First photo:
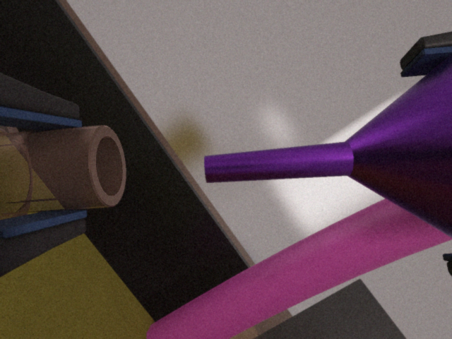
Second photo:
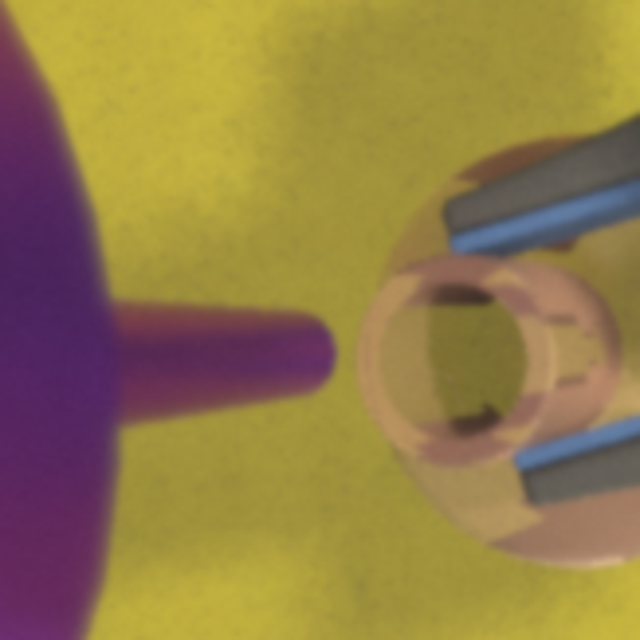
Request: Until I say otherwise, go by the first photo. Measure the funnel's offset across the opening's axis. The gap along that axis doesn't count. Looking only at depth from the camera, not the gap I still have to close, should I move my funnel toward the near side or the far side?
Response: Toward the near side.
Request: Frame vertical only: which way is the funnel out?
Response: Toward the bottom
